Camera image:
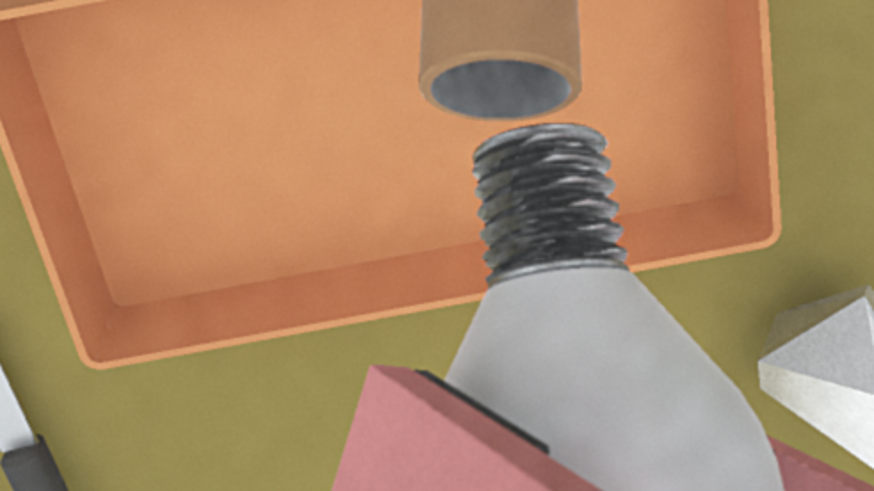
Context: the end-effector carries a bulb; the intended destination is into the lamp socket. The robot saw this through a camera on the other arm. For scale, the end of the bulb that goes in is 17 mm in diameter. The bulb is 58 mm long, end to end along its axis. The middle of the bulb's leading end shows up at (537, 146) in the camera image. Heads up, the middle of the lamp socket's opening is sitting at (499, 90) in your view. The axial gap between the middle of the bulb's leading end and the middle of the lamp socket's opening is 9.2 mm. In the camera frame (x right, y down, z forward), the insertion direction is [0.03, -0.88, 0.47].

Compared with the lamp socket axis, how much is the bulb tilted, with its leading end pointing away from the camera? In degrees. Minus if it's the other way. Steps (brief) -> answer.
If it were straight, the bulb would be seen about 68° from end-on
It's seen about 70° from end-on
Its tail end leans 70 - 68 = 2° further from the camera, so its leading end points nearer to the camera
So: -2
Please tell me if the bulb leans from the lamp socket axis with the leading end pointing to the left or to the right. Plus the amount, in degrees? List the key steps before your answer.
Leading end at (537, 146)
30 mm back along its center line: (578, 407)
If it were straight, that would be at (544, 408)
The difference has a component of 34.2 px to the right
At about 9.39 px/mm, that's 34.2 / 9.39 = 3.6 mm
Its tail end leans asin(3.6 / 30) = 7° that way, so its leading end points to the left
So: Left, 7°
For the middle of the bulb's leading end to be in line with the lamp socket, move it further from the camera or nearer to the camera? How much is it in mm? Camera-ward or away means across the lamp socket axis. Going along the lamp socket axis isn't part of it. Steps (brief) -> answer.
Leading end at (537, 146), lamp socket at (499, 90)
Gap along the axis ≈ 9.2 mm
Pushed straight in, it lands at (536, 78)
Its miss has a component of 12.0 px nearer to the camera
Scale that way ≈ 3.34 px/mm
Offset = 12.0 / 3.34 = 3.6 mm
So: Further, 3.6 mm
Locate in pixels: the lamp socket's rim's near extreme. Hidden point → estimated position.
(498, 59)
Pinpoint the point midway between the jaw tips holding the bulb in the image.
(528, 443)
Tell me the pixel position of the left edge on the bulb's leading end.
(475, 153)
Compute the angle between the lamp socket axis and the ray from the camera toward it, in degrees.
65°
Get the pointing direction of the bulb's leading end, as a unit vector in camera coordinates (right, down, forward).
[-0.09, -0.89, 0.45]
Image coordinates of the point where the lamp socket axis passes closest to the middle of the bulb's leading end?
(500, 157)
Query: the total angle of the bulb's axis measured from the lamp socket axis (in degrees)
7°
